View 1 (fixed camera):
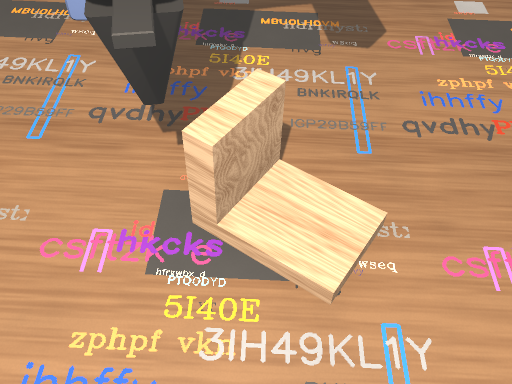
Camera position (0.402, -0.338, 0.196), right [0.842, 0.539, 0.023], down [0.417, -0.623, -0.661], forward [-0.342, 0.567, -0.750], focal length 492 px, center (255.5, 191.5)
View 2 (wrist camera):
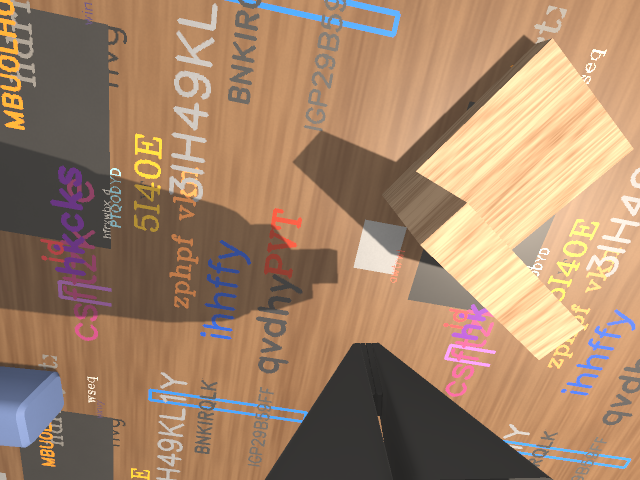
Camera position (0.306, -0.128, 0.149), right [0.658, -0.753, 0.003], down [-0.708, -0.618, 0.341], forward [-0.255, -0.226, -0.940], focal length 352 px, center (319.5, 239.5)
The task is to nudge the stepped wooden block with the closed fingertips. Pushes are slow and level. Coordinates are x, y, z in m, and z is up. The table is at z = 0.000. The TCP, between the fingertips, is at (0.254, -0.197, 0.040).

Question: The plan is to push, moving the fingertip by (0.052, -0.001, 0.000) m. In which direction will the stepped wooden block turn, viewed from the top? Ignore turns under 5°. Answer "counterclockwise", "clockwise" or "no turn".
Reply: no turn
